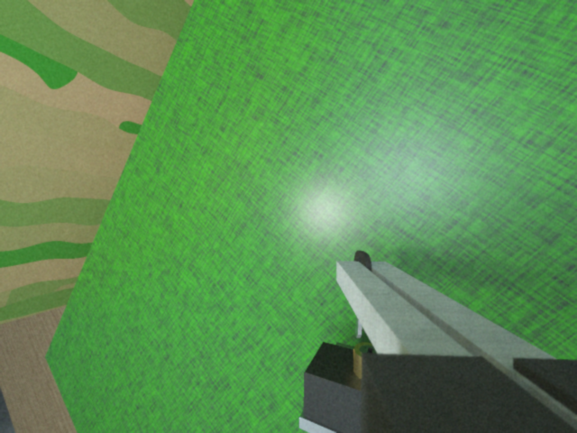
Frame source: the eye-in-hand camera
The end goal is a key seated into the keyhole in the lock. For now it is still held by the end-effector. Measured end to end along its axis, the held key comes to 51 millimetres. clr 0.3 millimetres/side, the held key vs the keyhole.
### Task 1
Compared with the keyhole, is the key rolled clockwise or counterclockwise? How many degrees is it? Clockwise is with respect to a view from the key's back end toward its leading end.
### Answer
Hard to tell from this view: probably between 15 degrees counterclockwise and 54 degrees counterclockwise. A closer look or another angle would help.

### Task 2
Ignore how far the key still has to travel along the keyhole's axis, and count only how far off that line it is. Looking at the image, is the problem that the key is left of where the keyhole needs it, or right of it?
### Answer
It's left of it.

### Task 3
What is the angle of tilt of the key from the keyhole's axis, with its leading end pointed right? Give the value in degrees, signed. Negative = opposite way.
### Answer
-2

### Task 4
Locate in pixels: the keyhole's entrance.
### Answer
x=370, y=351

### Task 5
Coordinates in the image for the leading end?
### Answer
x=357, y=336

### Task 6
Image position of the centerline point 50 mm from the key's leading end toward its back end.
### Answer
x=362, y=254

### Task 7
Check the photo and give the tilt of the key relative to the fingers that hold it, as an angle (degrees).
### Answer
90 degrees

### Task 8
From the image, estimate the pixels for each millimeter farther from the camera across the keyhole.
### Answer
1.0

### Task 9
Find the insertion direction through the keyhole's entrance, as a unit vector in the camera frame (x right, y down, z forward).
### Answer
[-0.01, 1.00, 0.03]

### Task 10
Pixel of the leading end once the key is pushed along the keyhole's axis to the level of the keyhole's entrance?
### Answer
x=357, y=349

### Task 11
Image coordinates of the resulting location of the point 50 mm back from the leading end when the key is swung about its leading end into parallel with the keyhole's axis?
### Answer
x=359, y=253
